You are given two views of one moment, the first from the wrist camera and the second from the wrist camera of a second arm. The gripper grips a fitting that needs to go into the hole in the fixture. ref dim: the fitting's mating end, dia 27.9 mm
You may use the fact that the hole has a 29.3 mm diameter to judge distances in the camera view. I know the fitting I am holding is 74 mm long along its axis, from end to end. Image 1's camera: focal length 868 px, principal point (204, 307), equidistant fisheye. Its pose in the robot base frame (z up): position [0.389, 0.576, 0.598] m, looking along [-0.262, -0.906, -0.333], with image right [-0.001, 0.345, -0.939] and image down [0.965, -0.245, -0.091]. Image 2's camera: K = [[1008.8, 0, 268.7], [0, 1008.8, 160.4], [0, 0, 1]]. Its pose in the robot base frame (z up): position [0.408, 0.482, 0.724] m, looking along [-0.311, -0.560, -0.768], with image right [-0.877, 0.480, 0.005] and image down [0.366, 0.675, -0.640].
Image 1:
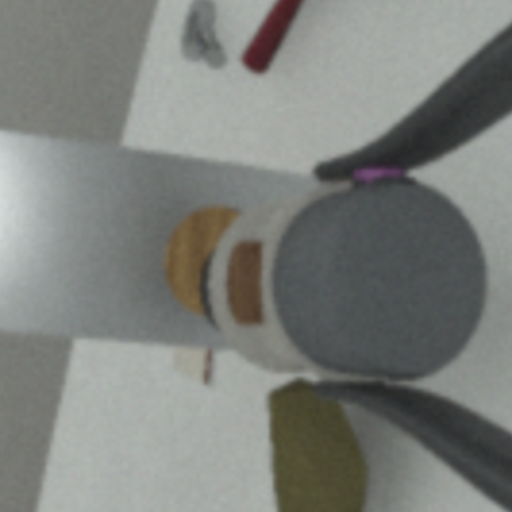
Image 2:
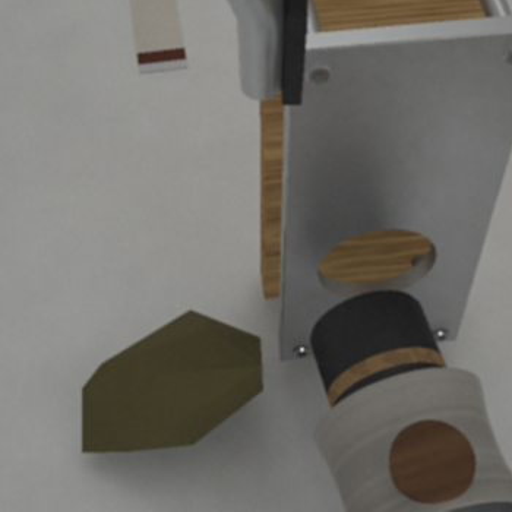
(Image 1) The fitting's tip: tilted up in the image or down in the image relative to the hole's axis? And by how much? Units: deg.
down, 7°
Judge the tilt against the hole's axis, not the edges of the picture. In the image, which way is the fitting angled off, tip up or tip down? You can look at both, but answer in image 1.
Tip down
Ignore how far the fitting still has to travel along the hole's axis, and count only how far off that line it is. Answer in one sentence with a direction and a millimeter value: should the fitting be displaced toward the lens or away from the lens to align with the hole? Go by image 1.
It should be displaced 5 mm toward the lens.
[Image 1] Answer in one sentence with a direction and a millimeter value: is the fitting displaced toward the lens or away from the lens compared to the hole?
It is displaced 5 mm away from the lens.
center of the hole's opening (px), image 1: (218, 262)
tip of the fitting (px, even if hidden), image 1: (249, 288)
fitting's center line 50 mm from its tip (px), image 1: (347, 282)
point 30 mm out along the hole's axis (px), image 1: (262, 271)
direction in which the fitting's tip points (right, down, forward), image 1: [-0.34, 0.00, 0.94]
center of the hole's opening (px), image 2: (377, 265)
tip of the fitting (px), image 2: (364, 322)
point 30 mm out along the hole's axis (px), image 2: (404, 376)
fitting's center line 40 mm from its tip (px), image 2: (422, 480)
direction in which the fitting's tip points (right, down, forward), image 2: [-0.25, -0.75, 0.62]
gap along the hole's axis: 13 mm
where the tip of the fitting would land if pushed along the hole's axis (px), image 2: (354, 278)
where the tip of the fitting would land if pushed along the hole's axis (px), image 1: (232, 283)
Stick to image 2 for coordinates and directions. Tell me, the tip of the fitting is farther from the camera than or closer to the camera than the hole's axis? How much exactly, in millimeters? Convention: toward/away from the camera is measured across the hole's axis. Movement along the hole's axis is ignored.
farther, 3 mm
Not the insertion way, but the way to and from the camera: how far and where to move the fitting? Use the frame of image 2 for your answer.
3 mm closer to the camera
